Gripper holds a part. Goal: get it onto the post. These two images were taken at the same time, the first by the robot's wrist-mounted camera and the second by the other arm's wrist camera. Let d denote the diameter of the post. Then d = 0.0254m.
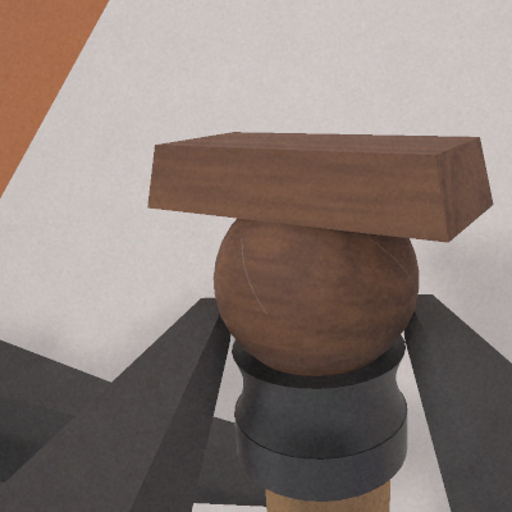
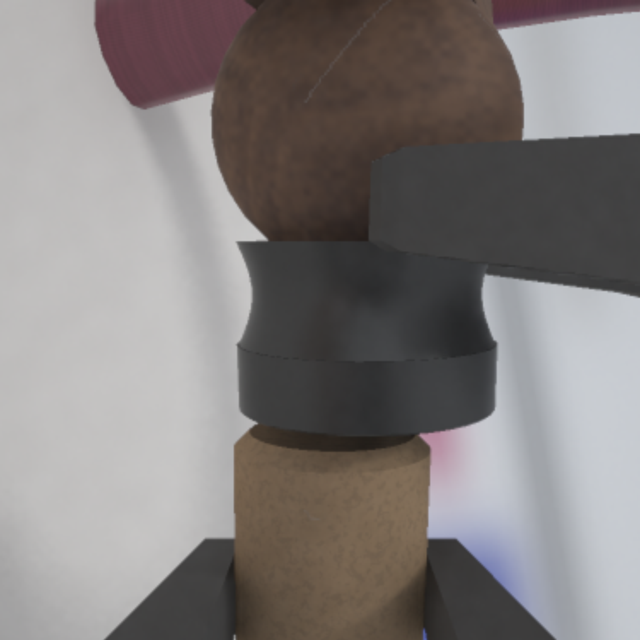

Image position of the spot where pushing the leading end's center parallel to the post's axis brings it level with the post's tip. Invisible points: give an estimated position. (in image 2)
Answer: [366, 431]
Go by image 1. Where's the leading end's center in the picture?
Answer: [321, 442]
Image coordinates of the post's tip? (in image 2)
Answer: [332, 430]
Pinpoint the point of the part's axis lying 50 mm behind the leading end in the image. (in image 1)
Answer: [312, 186]
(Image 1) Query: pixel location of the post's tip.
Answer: [326, 443]
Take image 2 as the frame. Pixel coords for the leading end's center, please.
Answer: [366, 405]
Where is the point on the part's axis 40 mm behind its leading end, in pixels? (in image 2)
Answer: [366, 69]
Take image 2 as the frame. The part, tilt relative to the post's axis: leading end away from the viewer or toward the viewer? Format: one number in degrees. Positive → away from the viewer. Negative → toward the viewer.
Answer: 1.0
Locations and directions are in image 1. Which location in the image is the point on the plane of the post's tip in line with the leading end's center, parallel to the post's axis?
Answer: [322, 457]
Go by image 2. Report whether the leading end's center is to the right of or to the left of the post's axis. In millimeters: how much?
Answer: Right, 4.3 mm
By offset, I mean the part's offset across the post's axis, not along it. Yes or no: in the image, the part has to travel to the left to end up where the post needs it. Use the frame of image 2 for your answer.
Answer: Yes
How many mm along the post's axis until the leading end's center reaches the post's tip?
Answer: 3.4 mm
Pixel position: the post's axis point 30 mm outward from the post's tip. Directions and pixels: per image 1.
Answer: [323, 304]
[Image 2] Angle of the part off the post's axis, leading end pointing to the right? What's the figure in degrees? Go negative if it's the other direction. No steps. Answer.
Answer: 1.4
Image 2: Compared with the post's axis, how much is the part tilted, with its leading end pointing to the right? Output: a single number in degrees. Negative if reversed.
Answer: 1.4
